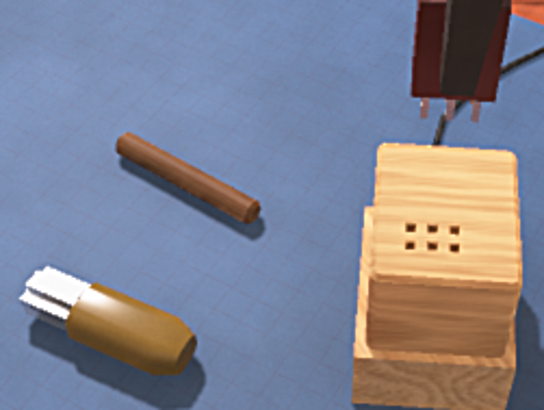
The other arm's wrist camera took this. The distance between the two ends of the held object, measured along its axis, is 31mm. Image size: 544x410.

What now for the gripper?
It's lined up and straight, so guide it straight in.

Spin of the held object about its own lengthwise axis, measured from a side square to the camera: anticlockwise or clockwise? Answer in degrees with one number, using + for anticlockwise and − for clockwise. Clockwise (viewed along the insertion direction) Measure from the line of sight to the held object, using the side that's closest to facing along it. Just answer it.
5
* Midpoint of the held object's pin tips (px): (449, 108)
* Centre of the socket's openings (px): (432, 237)
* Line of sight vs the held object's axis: 45°
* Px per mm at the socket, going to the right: 4.3
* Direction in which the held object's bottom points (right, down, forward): [-0.05, 0.67, 0.74]
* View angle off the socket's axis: 38°

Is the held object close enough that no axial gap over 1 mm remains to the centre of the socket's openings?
No
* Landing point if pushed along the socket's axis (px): (431, 237)
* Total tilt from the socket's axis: 0°
